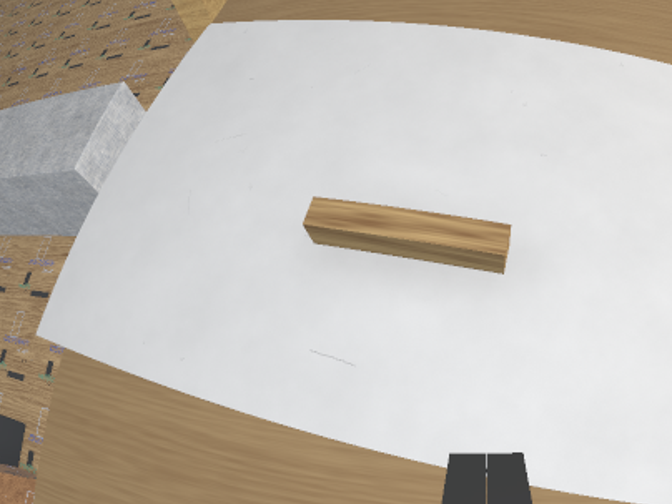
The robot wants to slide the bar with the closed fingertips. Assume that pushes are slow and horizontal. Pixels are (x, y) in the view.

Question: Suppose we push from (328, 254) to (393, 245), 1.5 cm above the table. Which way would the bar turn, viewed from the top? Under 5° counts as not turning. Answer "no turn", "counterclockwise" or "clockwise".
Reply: no turn
